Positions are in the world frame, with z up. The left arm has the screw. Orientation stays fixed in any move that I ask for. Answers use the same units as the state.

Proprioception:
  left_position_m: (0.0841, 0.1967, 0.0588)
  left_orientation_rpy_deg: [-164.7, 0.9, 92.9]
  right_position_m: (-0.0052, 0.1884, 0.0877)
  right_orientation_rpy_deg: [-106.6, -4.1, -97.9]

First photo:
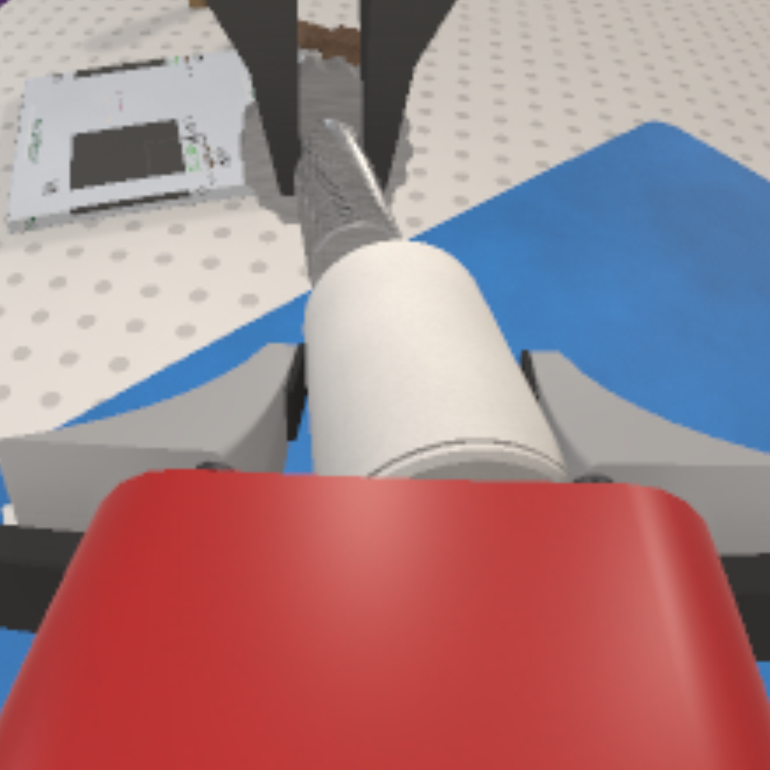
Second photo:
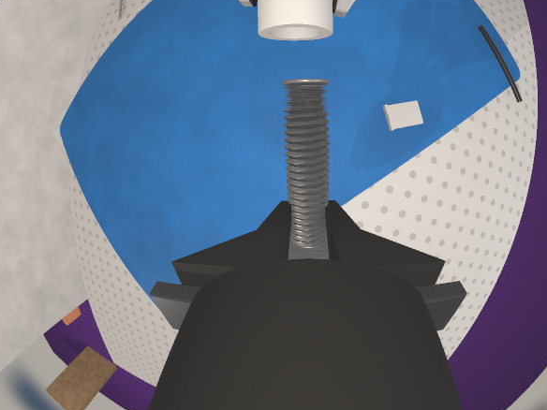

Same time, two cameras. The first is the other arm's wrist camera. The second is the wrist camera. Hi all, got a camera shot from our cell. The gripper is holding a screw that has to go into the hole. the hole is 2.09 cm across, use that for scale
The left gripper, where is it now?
(0.0841, 0.1967, 0.0588)
